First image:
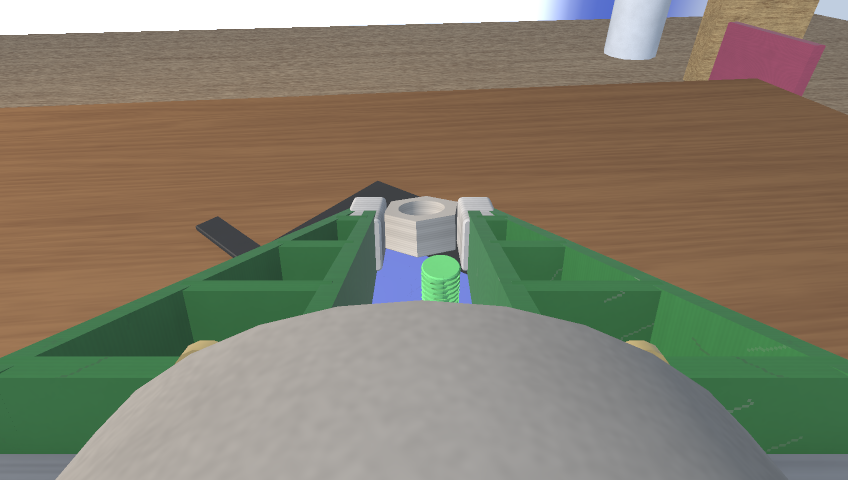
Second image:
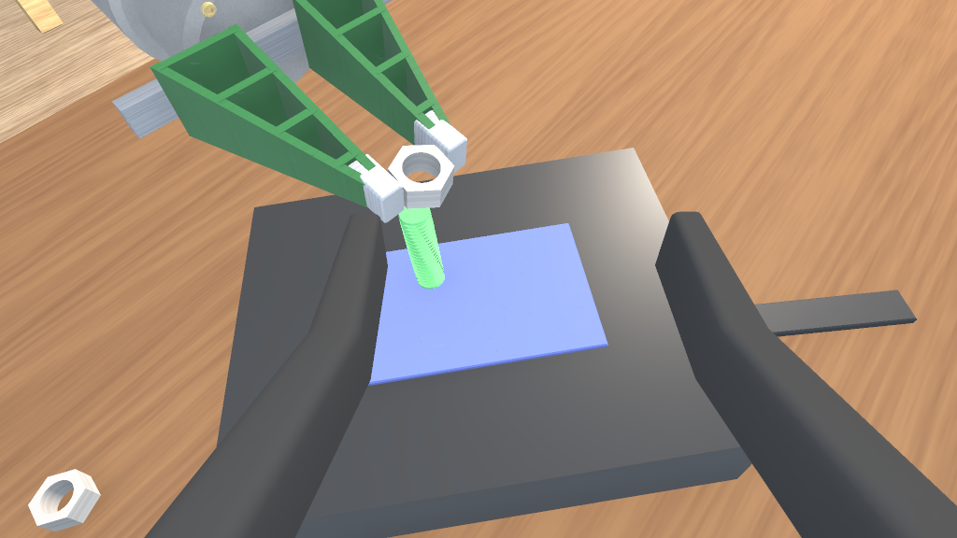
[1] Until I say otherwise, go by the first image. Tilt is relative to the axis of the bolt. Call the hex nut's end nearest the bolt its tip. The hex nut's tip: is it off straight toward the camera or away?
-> Toward, by 13°.
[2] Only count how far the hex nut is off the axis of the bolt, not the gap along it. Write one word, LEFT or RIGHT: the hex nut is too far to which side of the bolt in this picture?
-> LEFT
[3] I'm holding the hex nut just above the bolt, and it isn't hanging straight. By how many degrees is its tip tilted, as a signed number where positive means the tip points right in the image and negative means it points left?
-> 2°
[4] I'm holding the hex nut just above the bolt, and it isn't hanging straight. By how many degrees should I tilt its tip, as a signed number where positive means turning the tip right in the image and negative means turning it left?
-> -2°
